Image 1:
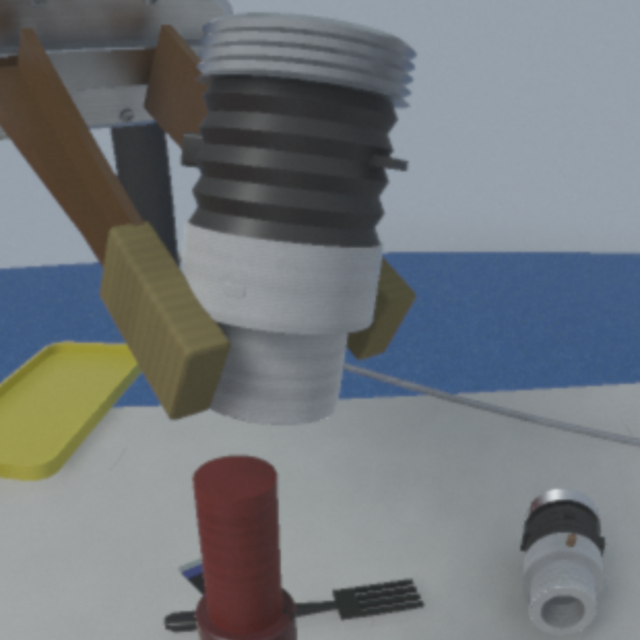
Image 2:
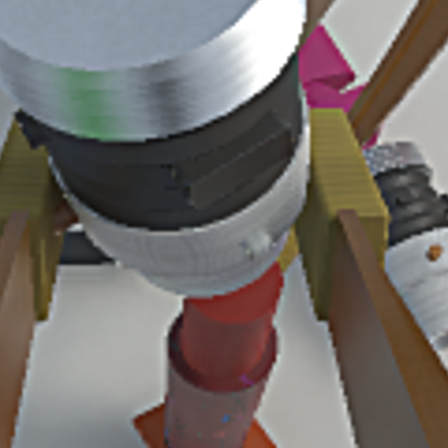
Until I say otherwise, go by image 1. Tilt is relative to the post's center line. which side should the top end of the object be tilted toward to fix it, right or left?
left
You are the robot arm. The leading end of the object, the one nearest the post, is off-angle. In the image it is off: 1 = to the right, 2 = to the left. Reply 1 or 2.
2
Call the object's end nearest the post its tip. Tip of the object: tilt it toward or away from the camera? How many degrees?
Away, 5°
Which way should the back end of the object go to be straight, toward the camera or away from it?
Toward the camera, by 5°.
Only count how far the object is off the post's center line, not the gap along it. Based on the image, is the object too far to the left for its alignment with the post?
No
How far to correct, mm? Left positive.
6.8 mm
